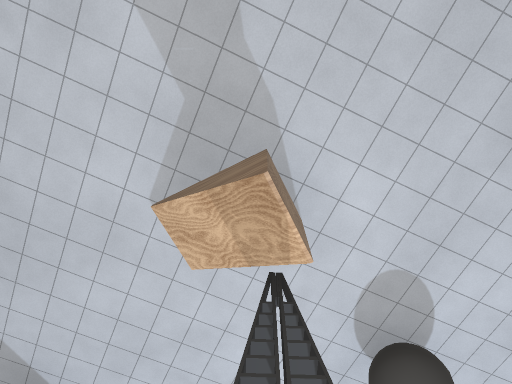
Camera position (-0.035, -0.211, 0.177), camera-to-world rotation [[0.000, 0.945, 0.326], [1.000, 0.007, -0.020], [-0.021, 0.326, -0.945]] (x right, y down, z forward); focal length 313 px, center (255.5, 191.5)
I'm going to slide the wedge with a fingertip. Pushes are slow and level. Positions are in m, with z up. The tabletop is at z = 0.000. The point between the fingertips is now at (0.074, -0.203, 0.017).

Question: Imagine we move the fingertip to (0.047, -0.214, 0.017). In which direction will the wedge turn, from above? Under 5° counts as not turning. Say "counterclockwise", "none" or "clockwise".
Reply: none
